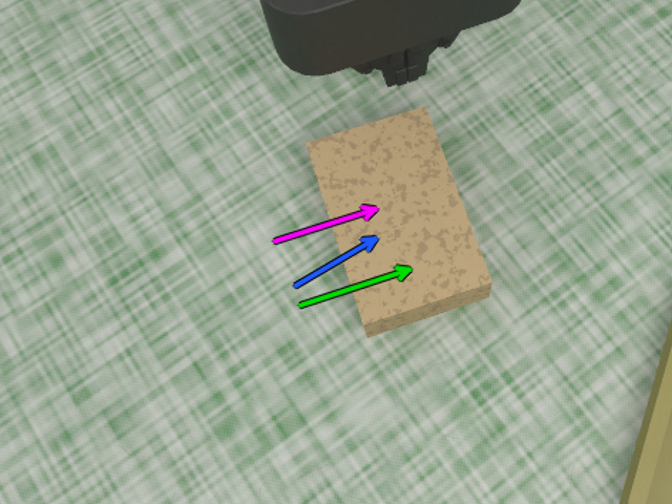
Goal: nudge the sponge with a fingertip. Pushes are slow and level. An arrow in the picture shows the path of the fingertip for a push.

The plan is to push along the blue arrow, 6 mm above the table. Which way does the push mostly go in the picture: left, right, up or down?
right

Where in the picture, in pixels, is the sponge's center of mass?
(397, 219)

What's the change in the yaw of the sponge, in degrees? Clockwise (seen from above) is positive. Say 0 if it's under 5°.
0
